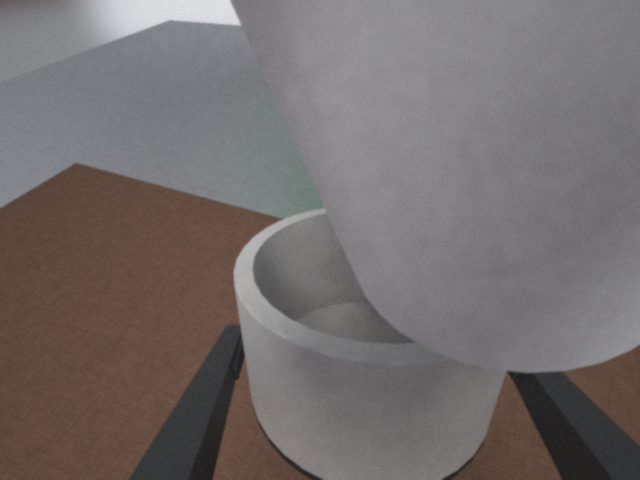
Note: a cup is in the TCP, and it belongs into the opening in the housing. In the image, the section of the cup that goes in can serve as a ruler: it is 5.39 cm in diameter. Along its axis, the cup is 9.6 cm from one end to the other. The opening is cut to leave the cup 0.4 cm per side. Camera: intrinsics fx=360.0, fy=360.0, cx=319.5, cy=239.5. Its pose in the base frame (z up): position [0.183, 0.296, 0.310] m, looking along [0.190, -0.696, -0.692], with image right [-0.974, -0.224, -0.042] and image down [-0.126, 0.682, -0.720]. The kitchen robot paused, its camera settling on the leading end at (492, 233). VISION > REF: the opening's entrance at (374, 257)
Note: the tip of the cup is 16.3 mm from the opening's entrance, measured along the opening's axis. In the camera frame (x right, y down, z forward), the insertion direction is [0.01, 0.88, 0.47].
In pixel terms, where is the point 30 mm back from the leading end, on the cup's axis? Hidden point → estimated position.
(509, 75)
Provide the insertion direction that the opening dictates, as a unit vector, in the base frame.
[-0.04, 0.28, -0.96]
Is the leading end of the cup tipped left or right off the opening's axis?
Right
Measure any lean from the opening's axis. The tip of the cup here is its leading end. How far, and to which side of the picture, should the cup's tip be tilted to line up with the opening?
8° to the left
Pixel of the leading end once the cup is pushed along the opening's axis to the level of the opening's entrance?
(475, 302)
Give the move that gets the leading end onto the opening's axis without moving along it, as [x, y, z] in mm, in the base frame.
[22.7, -13.6, -4.8]
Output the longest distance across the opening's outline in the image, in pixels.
254 px
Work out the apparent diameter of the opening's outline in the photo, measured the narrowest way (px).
132 px
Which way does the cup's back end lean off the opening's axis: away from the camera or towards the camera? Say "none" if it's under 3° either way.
Towards
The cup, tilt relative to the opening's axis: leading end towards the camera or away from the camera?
Away
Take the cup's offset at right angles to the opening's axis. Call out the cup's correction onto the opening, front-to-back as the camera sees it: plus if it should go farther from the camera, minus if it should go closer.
+12.5 mm
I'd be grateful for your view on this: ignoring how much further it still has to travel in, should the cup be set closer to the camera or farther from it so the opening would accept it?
farther
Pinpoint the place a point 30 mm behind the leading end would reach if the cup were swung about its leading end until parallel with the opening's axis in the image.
(534, 54)
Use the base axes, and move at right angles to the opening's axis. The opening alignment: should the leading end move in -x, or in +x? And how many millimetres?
+x, 22.7 mm
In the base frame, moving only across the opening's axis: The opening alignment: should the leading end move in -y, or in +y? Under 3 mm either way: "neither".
-y
